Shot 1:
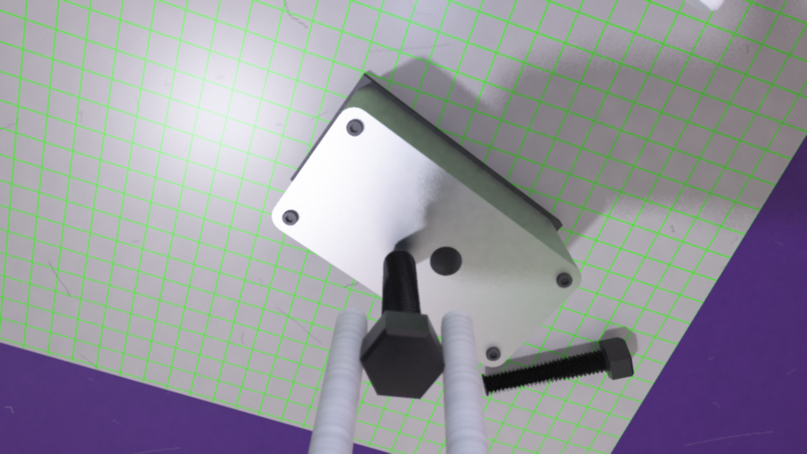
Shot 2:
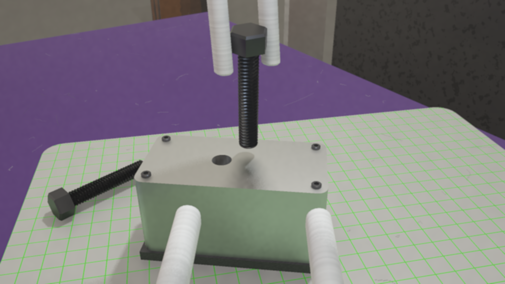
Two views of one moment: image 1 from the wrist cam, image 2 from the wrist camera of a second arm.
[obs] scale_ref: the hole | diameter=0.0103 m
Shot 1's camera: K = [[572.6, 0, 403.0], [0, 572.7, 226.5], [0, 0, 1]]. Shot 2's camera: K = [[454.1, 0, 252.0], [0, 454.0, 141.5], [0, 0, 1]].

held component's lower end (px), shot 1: (399, 263)
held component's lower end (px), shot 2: (248, 143)
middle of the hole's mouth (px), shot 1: (445, 261)
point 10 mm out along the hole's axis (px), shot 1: (447, 275)
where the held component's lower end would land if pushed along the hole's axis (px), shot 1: (400, 255)
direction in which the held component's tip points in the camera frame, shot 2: [-0.01, 0.81, 0.59]

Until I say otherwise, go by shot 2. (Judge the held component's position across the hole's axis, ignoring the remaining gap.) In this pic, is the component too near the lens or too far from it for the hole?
Too far

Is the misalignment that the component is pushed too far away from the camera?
Yes
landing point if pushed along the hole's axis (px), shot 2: (248, 154)
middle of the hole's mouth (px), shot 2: (221, 160)
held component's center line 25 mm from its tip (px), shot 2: (248, 101)
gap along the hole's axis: 0.0063 m

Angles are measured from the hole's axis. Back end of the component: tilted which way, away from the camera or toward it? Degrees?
Toward the camera, 6°

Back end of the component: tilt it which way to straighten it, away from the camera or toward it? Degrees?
Away from the camera, 6°
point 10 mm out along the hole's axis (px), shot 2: (220, 142)

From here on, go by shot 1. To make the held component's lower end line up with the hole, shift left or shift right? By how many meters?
0.0144 m right

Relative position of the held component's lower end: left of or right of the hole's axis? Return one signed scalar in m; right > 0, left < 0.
-0.0144
